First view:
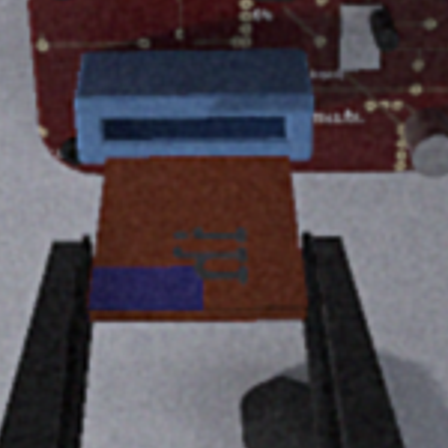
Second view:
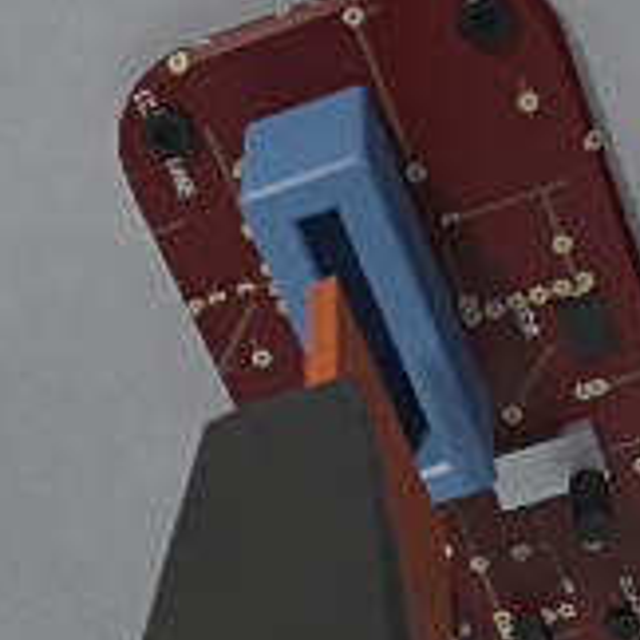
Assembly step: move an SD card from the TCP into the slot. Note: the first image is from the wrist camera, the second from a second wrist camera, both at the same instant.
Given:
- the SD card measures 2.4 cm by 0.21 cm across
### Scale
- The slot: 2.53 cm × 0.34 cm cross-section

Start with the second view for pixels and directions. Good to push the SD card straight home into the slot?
Yes. It's lined up and straight, so push it straight in.
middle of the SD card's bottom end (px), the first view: (197, 161)
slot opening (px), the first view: (194, 130)
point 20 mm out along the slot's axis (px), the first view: (195, 212)
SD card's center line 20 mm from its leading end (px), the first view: (197, 251)
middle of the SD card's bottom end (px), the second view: (378, 408)
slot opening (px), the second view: (373, 349)
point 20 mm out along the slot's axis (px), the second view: (376, 489)
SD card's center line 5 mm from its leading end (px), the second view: (379, 443)
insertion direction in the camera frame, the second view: [0.03, -0.53, 0.85]
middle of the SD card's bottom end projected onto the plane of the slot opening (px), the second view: (377, 352)
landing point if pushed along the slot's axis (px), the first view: (197, 128)
